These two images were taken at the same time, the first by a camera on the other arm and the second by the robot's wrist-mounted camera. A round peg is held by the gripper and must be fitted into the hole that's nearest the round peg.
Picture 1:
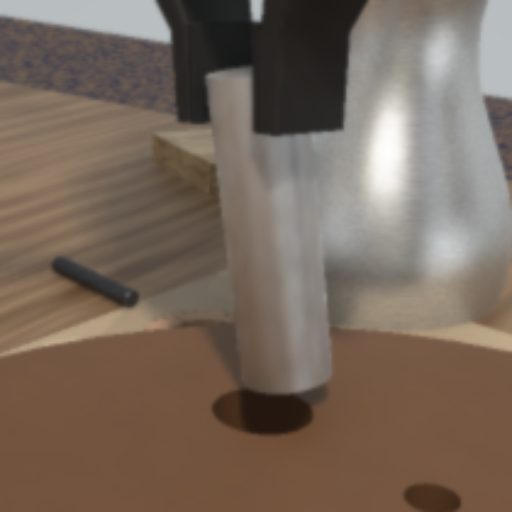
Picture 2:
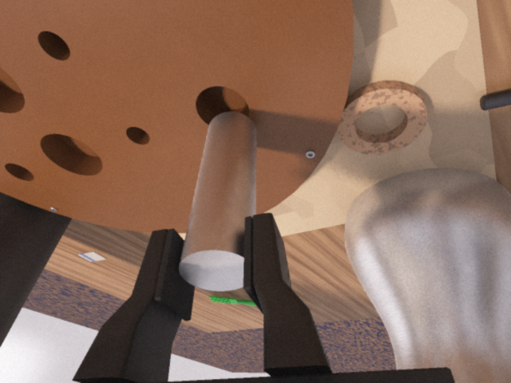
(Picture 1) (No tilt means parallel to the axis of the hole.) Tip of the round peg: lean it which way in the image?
Left

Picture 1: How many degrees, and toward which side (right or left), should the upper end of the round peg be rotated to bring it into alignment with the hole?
10° to the right

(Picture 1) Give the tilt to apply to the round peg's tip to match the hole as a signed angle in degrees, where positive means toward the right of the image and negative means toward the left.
-10°

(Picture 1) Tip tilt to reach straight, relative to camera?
3° away from the camera.

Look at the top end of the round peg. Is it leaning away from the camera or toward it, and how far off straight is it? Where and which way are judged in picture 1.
Away from the camera, 3 degrees

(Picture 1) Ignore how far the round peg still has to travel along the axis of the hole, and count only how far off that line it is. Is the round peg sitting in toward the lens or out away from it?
out

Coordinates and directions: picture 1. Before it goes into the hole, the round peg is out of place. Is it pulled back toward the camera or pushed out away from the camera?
Pushed out

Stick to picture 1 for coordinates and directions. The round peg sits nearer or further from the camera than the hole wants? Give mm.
Further, 9 mm.

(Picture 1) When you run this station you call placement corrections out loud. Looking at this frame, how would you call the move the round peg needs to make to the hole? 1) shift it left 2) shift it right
1
